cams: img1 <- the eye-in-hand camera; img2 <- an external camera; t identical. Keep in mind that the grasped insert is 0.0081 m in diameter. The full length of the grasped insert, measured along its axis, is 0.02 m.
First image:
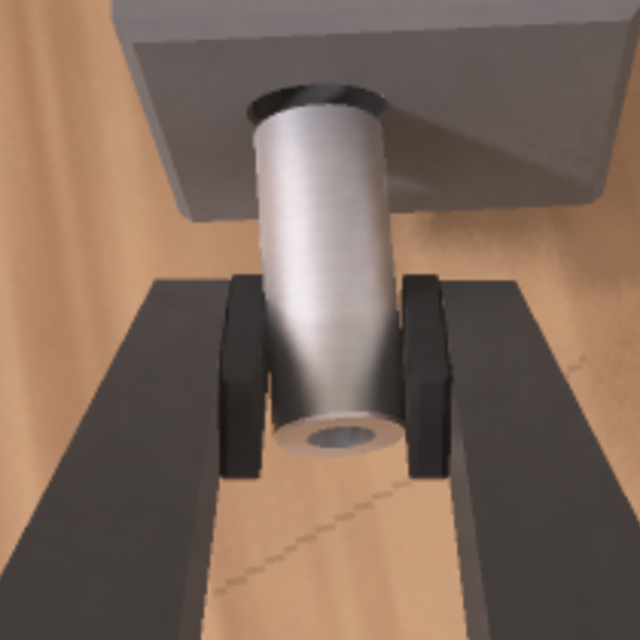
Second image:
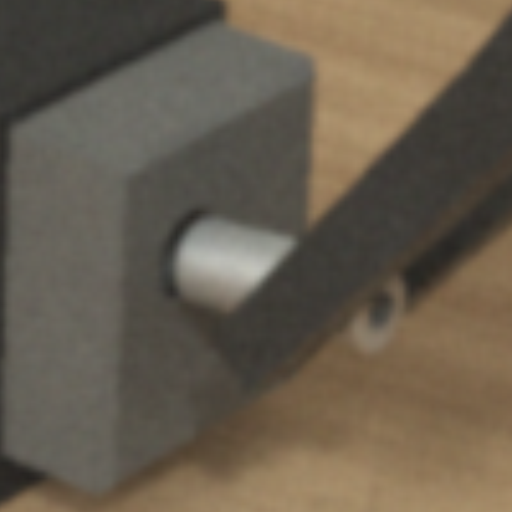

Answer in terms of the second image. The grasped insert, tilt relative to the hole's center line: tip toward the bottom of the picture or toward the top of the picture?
Down
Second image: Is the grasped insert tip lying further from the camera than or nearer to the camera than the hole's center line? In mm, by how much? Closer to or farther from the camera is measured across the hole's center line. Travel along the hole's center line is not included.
0.1 mm nearer
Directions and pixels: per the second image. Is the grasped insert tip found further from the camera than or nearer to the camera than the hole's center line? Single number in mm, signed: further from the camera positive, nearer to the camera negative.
-0.1
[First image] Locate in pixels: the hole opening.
[319, 112]
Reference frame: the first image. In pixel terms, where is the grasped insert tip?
[318, 133]
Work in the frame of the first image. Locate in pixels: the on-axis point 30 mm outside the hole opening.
[334, 590]
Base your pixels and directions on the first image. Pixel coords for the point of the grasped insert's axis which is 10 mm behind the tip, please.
[329, 280]
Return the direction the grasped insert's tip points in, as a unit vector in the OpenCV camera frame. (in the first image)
[-0.08, -0.90, 0.43]
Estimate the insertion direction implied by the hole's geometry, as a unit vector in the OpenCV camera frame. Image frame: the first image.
[-0.04, -0.93, 0.36]
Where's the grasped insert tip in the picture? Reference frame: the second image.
[201, 259]
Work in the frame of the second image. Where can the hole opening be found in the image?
[190, 254]
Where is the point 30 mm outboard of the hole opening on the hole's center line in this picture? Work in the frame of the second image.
[453, 359]
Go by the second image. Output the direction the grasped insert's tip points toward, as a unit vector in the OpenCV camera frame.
[-0.79, -0.22, 0.57]
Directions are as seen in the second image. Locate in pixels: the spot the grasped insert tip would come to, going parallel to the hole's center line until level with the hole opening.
[189, 254]
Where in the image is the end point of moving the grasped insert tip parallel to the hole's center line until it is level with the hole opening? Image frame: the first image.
[317, 112]
